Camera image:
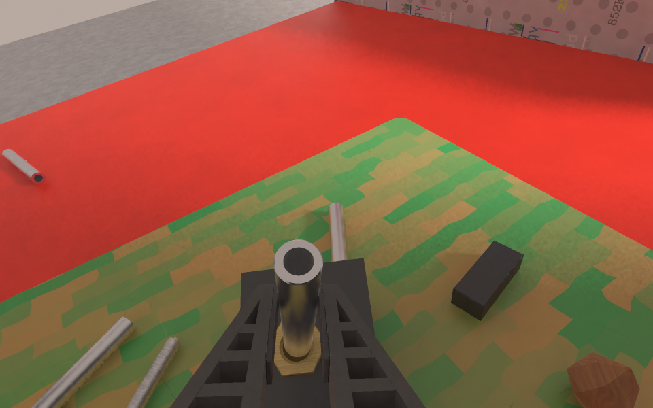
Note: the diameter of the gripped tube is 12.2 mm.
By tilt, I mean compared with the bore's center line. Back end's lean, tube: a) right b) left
a
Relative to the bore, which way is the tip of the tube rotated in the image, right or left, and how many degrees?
Left, 9.4 degrees
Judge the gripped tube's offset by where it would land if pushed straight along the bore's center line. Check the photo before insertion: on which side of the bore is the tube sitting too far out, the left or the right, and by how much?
The right, 1 mm
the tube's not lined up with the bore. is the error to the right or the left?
to the right
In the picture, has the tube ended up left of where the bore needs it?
No
